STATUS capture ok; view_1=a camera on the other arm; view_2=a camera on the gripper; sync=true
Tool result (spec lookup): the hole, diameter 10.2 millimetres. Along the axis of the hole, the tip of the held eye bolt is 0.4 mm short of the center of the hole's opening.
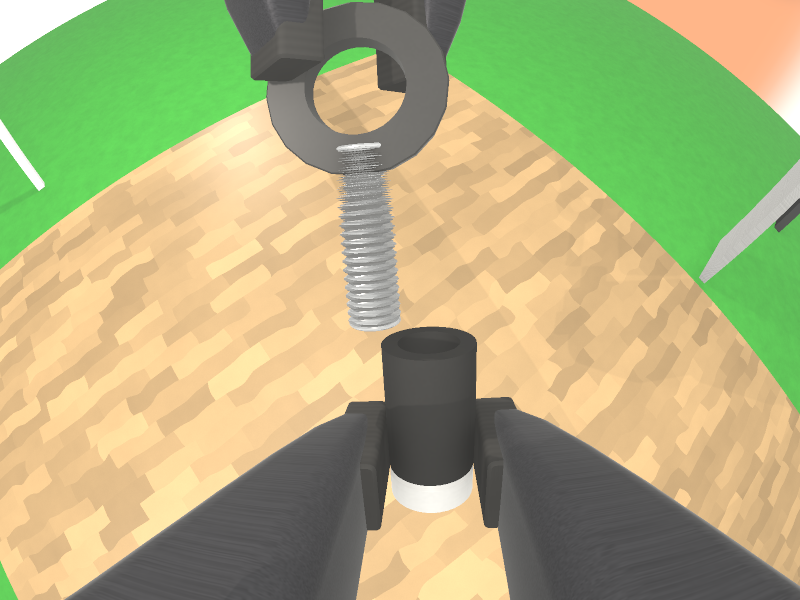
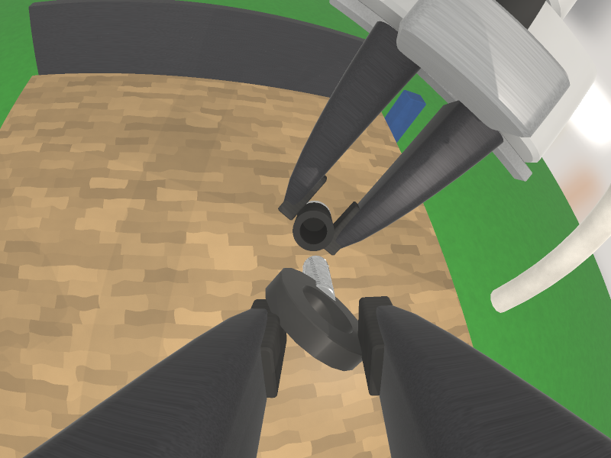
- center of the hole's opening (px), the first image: (428, 341)
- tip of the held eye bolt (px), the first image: (375, 322)
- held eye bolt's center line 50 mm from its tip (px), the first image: (354, 47)
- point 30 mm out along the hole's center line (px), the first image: (421, 151)
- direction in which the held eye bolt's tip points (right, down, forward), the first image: [0.06, 0.95, 0.30]
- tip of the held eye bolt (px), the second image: (315, 267)
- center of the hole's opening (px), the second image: (313, 231)
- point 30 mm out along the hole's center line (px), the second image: (311, 254)
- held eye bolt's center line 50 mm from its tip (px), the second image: (321, 331)
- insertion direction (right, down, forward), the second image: [0.04, -0.21, 0.98]
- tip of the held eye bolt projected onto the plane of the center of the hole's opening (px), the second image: (315, 267)
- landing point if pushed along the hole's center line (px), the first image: (375, 324)
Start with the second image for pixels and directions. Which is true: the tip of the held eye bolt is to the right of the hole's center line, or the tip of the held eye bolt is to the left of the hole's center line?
right
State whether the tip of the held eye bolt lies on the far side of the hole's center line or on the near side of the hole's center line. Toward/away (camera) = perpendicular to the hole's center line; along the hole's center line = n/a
far side
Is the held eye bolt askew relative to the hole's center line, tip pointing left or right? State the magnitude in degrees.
left, 2 deg
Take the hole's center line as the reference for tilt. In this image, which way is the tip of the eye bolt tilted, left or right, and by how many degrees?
Left, 2 degrees
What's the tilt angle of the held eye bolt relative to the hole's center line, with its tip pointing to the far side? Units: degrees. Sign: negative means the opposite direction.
1
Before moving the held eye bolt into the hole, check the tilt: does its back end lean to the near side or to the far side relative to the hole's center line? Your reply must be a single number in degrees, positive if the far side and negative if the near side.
-1
